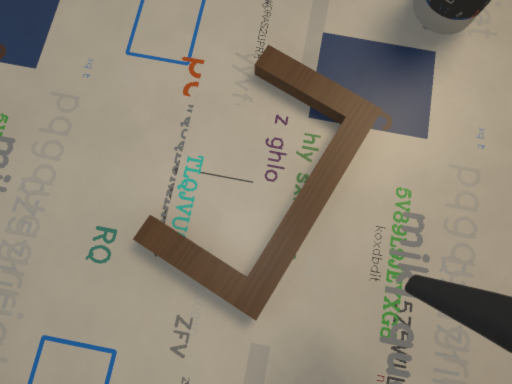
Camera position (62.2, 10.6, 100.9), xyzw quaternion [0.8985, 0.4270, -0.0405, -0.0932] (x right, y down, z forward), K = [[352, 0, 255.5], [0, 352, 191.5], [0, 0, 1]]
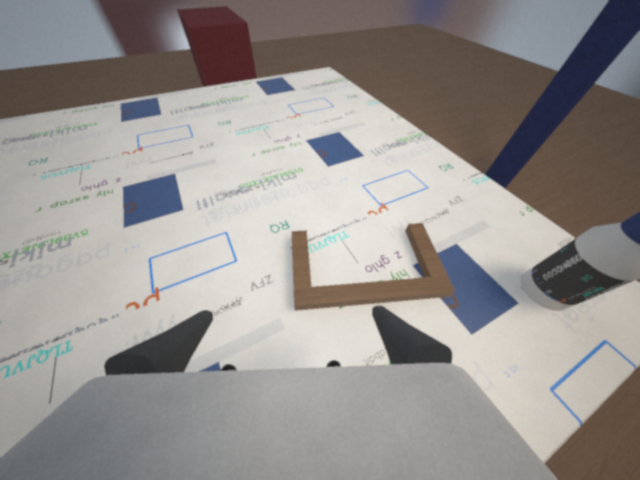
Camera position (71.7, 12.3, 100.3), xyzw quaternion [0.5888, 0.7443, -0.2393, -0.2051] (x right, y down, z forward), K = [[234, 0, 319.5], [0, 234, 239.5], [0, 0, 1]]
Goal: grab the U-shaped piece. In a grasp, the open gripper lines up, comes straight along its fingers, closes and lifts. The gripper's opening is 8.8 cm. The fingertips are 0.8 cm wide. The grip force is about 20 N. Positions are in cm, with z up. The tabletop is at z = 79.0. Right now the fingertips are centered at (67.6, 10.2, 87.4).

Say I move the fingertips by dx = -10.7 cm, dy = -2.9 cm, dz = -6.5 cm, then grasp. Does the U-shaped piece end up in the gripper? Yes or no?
No

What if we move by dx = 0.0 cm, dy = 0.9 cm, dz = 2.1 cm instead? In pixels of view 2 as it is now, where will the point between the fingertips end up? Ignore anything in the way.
(307, 302)

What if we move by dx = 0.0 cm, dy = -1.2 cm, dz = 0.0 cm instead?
(272, 308)

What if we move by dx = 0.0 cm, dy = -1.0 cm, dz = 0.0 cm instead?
(275, 309)

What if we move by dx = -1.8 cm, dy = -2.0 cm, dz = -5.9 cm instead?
(280, 311)

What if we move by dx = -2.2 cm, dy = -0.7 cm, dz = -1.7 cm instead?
(293, 288)

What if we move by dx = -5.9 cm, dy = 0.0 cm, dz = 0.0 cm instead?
(317, 233)

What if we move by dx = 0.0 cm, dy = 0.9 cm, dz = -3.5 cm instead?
(310, 335)

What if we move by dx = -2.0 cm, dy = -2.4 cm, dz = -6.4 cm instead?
(277, 311)
